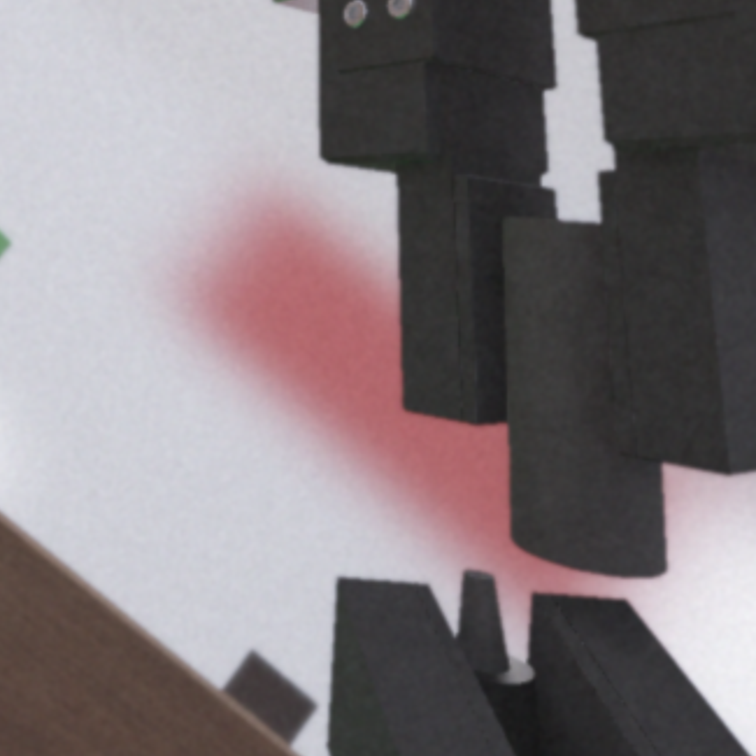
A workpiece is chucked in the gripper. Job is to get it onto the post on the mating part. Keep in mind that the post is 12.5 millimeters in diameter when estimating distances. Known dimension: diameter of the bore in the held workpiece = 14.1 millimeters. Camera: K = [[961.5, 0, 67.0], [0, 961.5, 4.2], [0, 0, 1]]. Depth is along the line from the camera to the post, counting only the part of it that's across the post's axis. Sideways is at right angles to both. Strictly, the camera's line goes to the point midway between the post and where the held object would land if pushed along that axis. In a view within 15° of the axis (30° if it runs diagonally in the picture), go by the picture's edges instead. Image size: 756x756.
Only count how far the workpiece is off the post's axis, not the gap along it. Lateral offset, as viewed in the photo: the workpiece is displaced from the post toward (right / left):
Right
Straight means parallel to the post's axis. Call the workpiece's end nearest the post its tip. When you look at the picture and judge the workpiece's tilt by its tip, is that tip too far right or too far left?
The tip is too far left.
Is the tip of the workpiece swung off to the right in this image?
No.
